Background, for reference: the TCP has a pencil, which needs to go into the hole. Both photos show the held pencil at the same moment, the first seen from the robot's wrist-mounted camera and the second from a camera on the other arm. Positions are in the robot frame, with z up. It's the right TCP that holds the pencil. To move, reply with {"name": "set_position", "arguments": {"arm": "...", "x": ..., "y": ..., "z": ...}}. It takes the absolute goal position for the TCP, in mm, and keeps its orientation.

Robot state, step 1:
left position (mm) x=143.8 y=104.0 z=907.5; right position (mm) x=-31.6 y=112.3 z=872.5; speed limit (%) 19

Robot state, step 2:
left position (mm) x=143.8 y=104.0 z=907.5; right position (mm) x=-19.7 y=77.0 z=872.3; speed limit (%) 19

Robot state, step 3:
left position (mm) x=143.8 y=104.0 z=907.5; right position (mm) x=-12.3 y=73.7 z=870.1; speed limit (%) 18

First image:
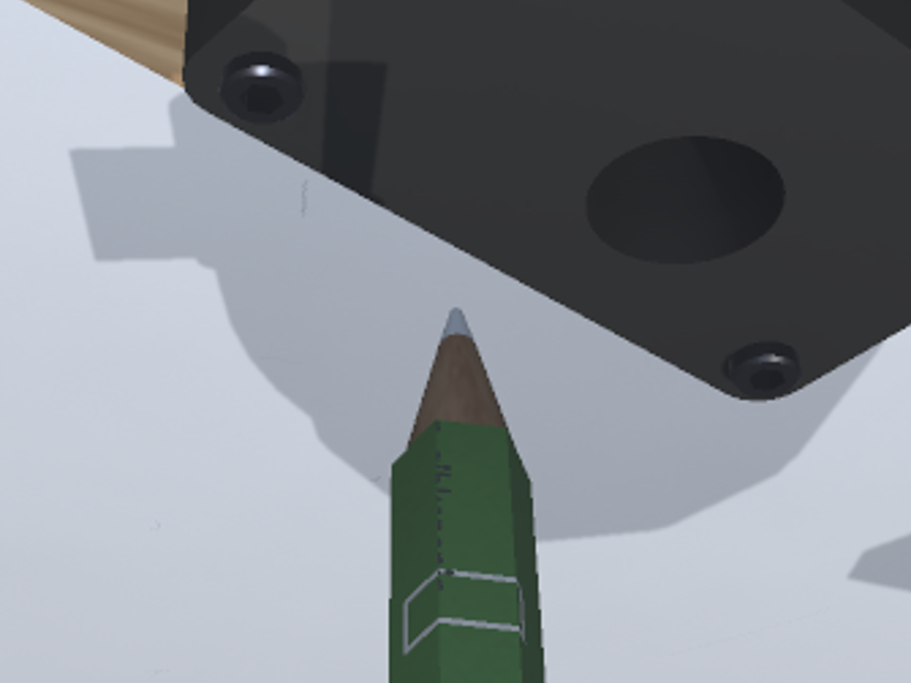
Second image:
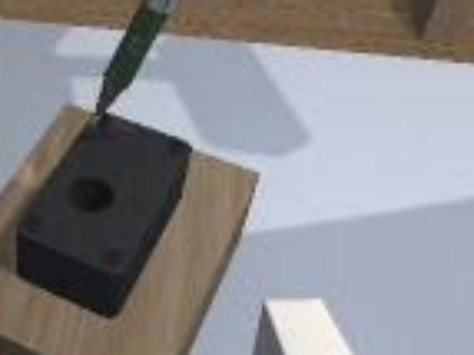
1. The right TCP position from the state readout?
x=-12.3 y=73.7 z=870.1

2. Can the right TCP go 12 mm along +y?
{"name": "set_position", "arguments": {"arm": "right", "x": -12.3, "y": 85.7, "z": 870.1}}

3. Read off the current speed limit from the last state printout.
18%
